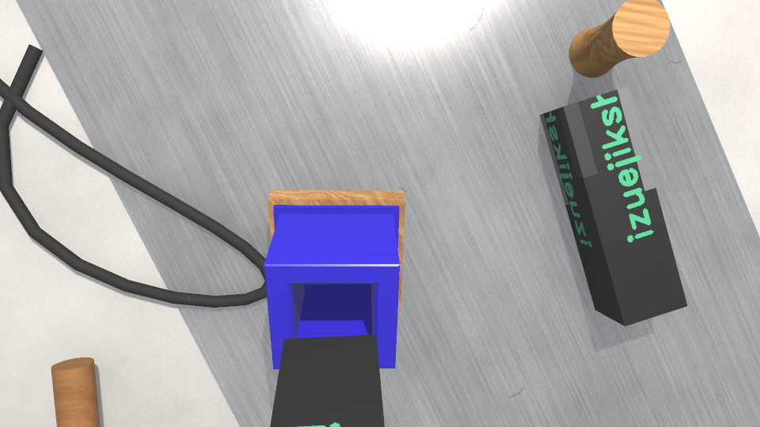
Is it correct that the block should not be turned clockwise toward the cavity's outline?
No
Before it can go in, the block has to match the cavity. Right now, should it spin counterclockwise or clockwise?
clockwise
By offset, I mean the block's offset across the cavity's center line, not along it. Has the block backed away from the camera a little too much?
Yes
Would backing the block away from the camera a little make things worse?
Yes
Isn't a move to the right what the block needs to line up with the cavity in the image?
No
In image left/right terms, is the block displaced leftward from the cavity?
No
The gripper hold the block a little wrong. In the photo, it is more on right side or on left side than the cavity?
Right side
